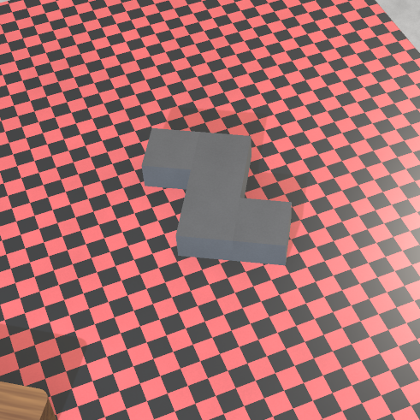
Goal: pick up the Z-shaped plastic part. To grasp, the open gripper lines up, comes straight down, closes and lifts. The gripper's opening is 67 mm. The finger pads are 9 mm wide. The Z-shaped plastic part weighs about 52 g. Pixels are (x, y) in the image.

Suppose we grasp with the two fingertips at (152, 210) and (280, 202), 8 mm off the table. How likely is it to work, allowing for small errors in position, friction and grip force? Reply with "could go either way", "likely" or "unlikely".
could go either way
